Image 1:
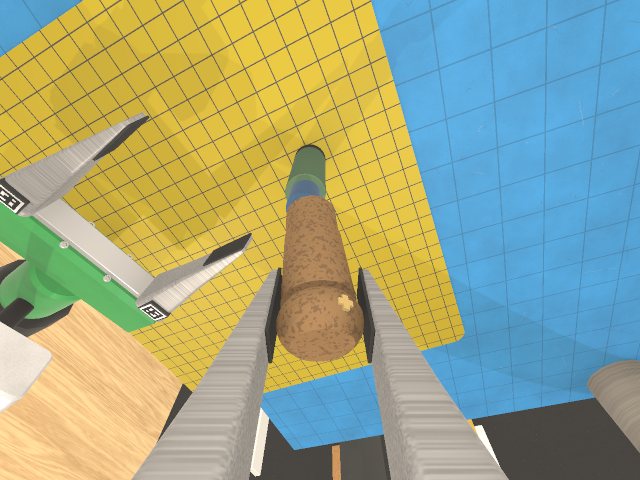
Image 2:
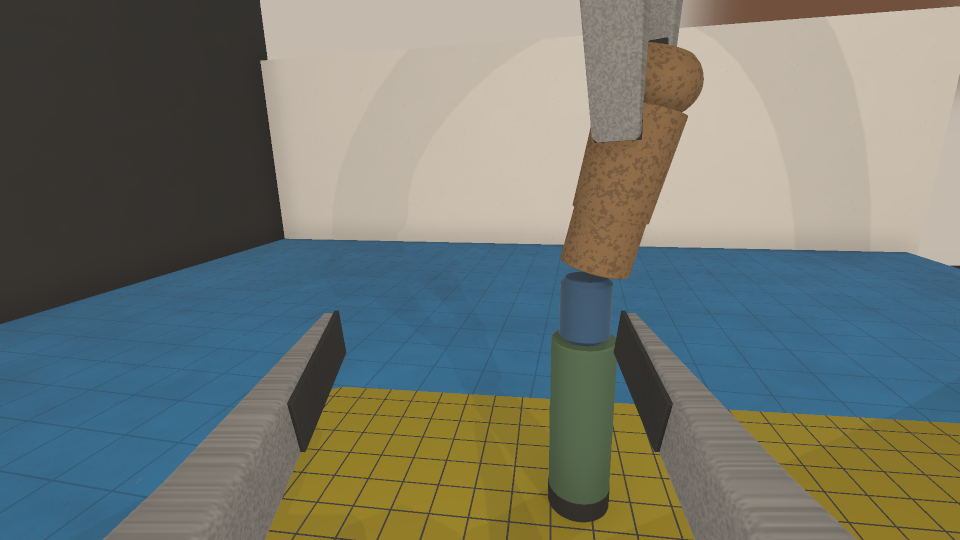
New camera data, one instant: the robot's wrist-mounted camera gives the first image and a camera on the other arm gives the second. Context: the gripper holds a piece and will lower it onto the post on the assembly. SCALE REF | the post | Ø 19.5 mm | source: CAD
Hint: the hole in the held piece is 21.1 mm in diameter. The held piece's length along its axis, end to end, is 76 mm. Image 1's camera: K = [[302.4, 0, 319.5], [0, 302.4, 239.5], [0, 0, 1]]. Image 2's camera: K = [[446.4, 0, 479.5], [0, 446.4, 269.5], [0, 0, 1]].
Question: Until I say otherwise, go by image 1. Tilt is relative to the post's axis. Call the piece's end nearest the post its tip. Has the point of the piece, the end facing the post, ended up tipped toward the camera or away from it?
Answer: Toward the camera

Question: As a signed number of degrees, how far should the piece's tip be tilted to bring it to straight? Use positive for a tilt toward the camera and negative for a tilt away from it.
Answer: -11.6°

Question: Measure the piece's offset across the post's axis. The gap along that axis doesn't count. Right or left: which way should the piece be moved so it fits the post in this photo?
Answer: left

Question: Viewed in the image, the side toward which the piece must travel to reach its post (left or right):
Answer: Left

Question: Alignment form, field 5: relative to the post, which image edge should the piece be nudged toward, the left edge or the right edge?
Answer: Left edge

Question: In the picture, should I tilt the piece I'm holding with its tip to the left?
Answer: No

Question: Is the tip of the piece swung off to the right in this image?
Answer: No.

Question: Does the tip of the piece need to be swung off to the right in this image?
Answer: Yes.

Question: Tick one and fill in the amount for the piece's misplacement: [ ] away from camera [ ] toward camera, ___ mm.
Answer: Away from camera, 0.8 mm

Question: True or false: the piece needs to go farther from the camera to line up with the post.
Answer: False

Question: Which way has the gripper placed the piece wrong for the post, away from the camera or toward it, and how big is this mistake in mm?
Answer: Away from the camera, 0.8 mm.
